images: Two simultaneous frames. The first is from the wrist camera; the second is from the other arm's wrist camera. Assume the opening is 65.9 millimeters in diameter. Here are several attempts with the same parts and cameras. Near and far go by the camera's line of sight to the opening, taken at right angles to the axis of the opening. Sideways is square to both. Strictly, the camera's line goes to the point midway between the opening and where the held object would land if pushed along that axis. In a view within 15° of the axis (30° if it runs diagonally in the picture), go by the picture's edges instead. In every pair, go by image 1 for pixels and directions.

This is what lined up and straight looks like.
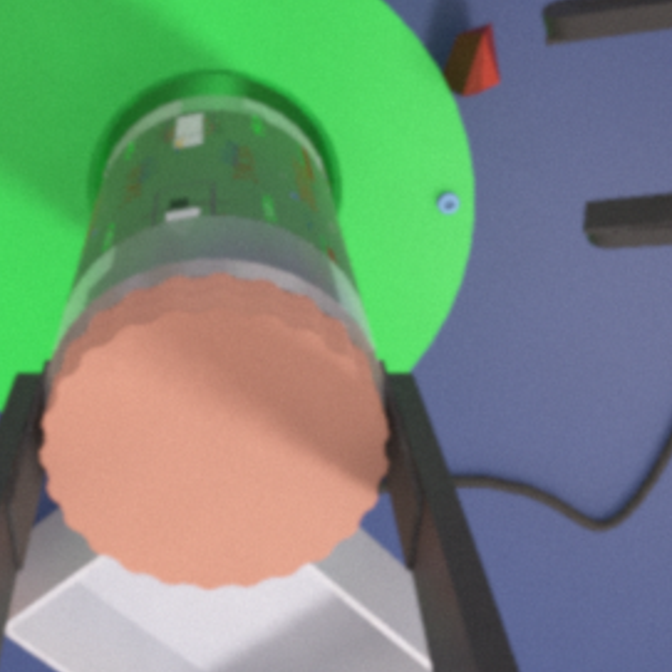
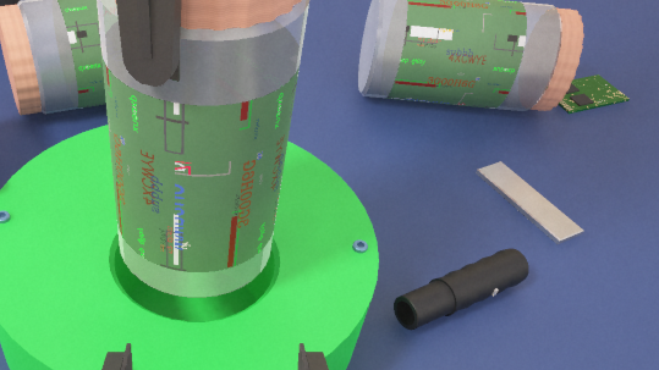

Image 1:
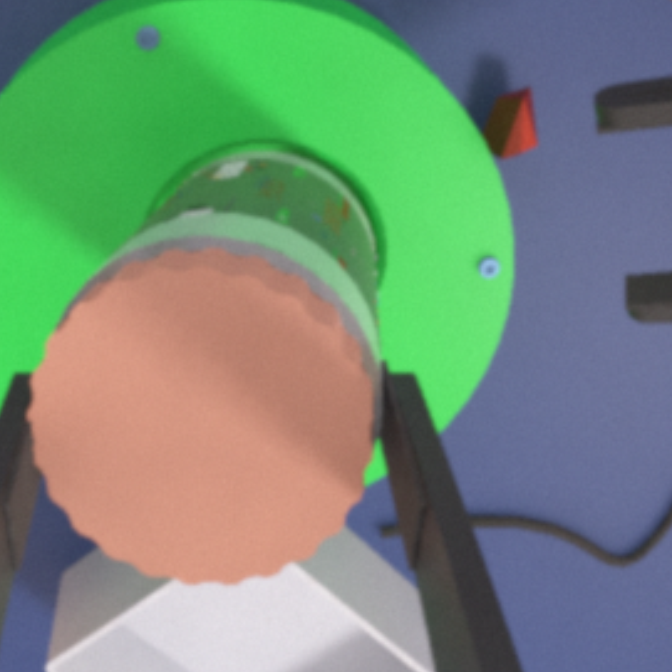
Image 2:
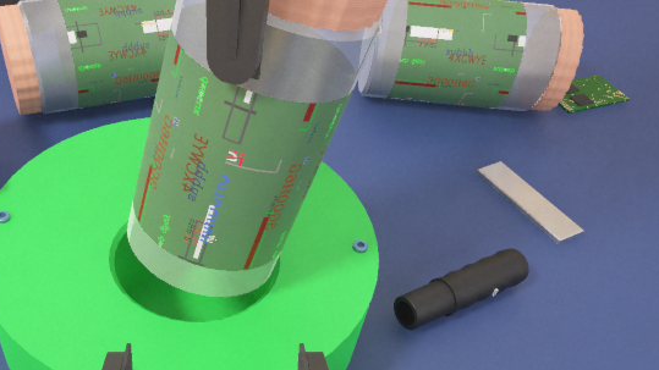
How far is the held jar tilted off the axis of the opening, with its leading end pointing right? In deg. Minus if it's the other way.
7
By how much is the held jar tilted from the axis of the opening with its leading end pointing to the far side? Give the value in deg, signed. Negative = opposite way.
11
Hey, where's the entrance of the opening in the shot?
(263,258)
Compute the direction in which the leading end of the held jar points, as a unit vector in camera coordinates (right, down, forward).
[0.14, -0.32, 0.94]
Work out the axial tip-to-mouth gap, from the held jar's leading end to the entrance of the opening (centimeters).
0.65

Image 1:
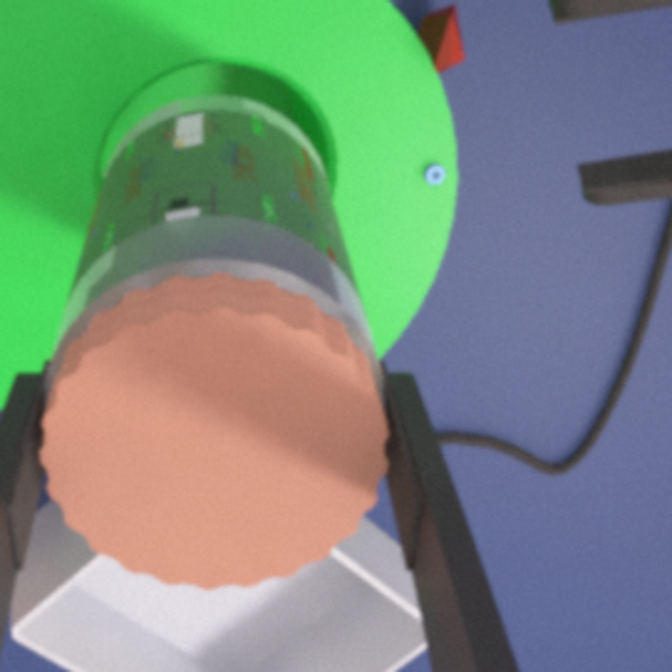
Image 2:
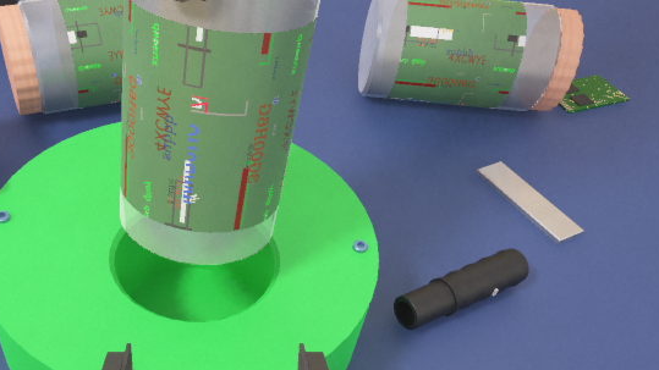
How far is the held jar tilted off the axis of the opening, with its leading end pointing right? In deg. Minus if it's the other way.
9
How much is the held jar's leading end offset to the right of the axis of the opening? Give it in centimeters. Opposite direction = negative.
-0.38
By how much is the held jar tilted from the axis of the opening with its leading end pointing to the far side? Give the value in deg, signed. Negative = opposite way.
5
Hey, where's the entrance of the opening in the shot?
(218,178)
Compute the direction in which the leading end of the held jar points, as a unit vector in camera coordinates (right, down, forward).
[0.00, -0.49, 0.87]
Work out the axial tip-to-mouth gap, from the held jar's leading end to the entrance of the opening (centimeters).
1.53

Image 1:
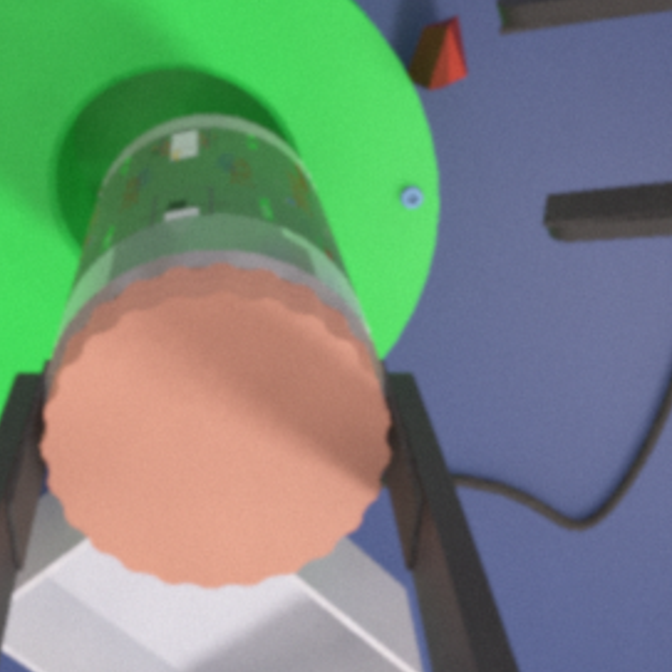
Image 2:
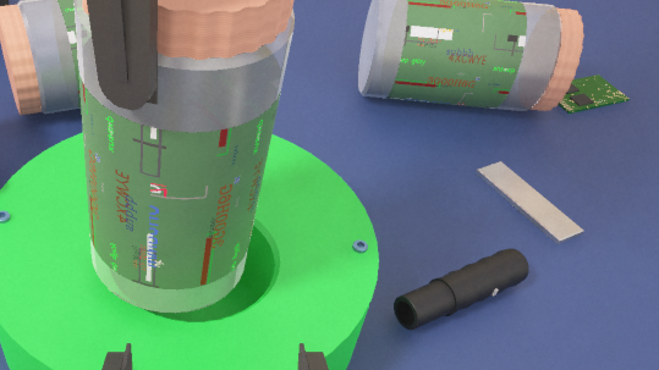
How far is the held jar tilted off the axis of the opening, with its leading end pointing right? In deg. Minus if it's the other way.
-1
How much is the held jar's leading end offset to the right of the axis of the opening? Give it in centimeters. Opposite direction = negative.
0.95
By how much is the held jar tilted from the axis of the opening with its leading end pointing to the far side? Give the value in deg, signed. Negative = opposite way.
4
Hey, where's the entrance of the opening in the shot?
(175,188)
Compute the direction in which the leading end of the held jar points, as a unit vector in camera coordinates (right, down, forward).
[-0.02, -0.43, 0.90]
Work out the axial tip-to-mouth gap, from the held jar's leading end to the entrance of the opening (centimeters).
0.58

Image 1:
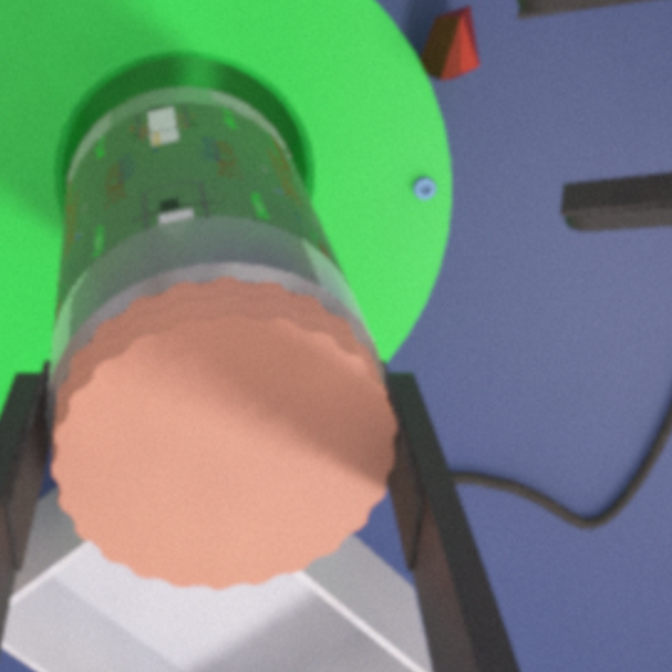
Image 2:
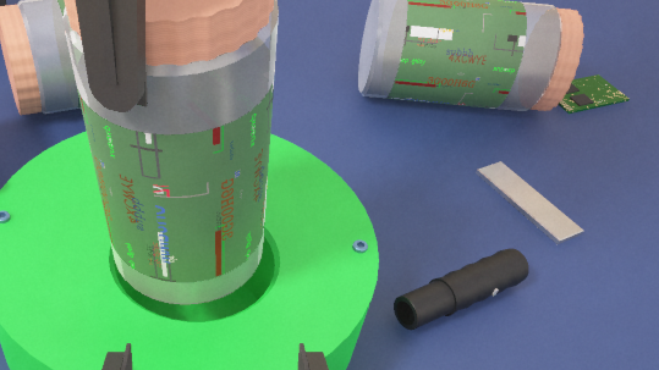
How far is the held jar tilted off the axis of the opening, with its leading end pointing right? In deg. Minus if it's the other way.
-6
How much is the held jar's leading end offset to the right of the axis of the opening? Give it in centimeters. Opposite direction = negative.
-0.04
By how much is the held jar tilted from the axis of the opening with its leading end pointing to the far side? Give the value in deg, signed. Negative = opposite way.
-1
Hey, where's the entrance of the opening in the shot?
(184,178)
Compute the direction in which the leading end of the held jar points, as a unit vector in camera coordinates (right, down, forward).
[-0.09, -0.51, 0.85]
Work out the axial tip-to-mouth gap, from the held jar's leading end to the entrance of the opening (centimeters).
0.29
